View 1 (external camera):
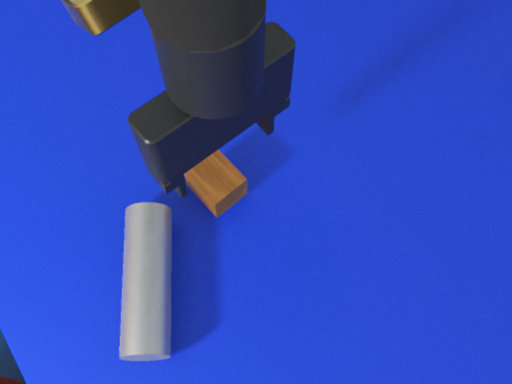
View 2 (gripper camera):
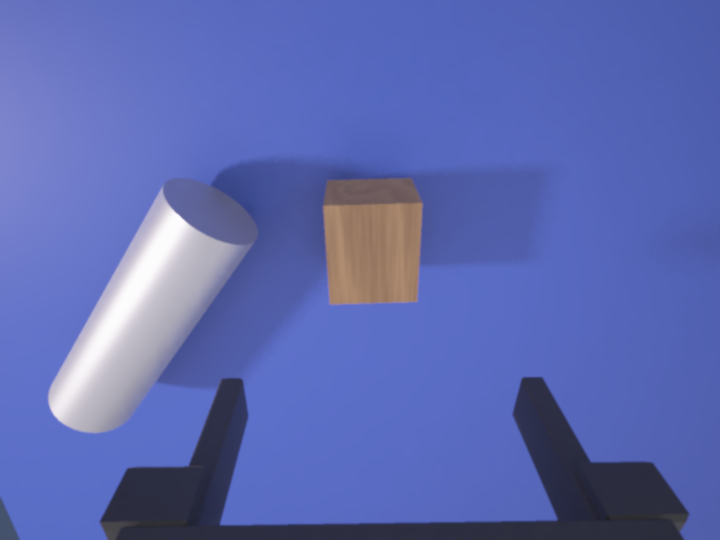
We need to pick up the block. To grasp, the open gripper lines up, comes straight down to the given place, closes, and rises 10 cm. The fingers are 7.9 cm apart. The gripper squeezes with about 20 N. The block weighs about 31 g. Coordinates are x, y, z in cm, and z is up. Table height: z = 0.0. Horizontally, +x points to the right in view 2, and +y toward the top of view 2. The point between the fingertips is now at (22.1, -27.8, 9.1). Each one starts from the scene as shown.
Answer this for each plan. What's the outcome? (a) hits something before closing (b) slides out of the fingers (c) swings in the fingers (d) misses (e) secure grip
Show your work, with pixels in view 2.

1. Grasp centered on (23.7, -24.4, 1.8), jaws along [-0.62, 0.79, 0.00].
Open fingertips: (352, 122) and (463, 268)
Their height above the table: 1.8 cm
Way in: clear.
The fingers overlap it by 1.4 cm from their tips.
They meet a corner or a slope.
That's too steep for friction to hold.
Answer: b

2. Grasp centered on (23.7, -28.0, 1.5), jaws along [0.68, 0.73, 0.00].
Open fingertips: (347, 327) and (472, 214)
Their height above the table: 1.5 cm
Way in: clear.
The fingers overlap it by 1.7 cm from their tips.
They meet a corner or a slope.
That's too steep for friction to hold.
Answer: b

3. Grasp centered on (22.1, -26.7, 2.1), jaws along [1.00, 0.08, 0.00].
Open fingertips: (278, 262) and (463, 246)
Their height above the table: 2.1 cm
Way in: clear.
The fingers overlap it by 1.1 cm from their tips.
Width at the pads: 3.7 cm
Once gripped, the pads press on it head-on.
Weight: about 31 g
Center of mass: (371, 240), 0.5 cm horizontally from the middle of where it's gripped
The pads can hold that.
Answer: e

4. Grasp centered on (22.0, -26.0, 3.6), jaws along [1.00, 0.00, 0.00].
Open fingertips: (268, 257) and (472, 255)
Their height above the table: 3.6 cm
Way in: clear.
Between the pads: nothing. They close 0.3 cm short of it.
Answer: d

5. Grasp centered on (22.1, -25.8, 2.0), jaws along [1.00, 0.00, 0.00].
Open fingertips: (276, 236) and (465, 234)
Their height above the table: 2.0 cm
Way in: clear.
The fingers overlap it by 1.2 cm from their tips.
Width at the pads: 3.6 cm
Once gripped, the pads press on it head-on.
Weight: about 31 g
Center of mass: (371, 240), 0.4 cm horizontally from the middle of where it's gripped
The pads can hold that.
Answer: e

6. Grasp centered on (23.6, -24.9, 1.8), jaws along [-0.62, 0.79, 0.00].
Open fingertips: (347, 133) and (458, 276)
Their height above the table: 1.8 cm
Way in: clear.
The fingers overlap it by 1.5 cm from their tips.
They meet a corner or a slope.
That's too steep for friction to hold.
Answer: b

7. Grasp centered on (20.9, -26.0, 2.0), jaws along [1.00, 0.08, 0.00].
Open fingertips: (249, 248) and (437, 232)
Their height above the table: 2.0 cm
Way in: a finger hits the steel rod at (222, 251).
Answer: a

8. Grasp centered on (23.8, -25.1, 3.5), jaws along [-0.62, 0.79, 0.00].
Open fingertips: (355, 150) and (473, 301)
Their height above the table: 3.5 cm
Way in: clear.
Between the pads: nothing. They close 0.3 cm short of it.
Answer: d
